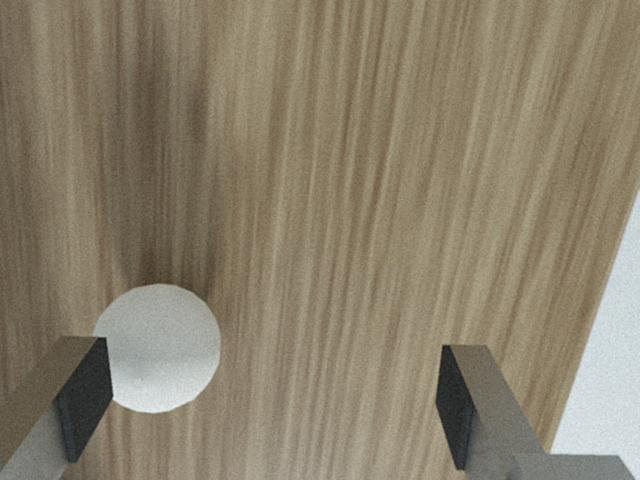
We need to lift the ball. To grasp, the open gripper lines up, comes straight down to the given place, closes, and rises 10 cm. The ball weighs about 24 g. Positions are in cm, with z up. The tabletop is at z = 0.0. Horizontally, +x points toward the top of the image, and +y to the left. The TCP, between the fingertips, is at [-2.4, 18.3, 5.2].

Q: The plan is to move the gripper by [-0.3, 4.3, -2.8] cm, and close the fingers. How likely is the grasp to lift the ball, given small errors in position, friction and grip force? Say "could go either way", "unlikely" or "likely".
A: likely

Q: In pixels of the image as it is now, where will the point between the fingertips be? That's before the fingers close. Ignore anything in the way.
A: [151, 329]

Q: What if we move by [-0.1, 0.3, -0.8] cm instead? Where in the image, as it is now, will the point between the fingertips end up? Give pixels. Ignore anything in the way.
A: [265, 359]

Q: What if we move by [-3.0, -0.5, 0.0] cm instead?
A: [296, 456]

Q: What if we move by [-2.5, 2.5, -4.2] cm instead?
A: [218, 364]

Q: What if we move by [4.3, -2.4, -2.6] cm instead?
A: [359, 197]

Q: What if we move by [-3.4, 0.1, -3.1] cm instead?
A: [281, 400]

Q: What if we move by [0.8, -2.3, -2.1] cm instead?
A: [353, 307]
